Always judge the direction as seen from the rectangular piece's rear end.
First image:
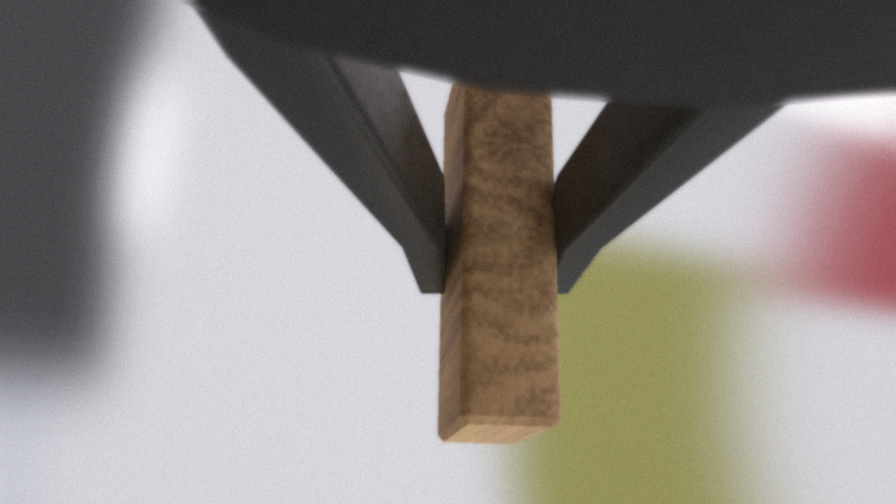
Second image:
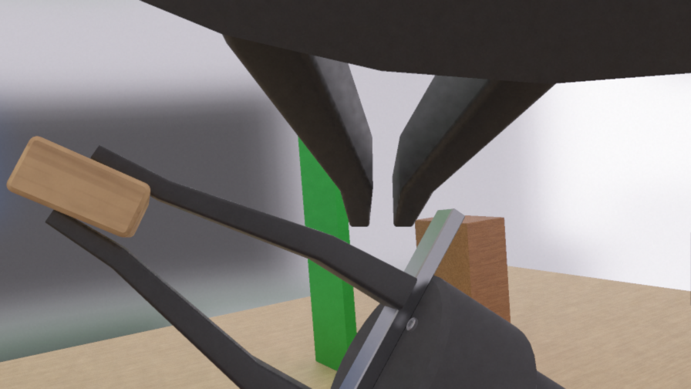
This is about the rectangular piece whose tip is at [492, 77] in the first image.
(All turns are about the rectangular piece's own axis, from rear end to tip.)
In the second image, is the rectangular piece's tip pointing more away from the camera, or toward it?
toward
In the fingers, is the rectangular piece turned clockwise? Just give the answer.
yes
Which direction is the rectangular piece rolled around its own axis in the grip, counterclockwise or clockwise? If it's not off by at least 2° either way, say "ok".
clockwise
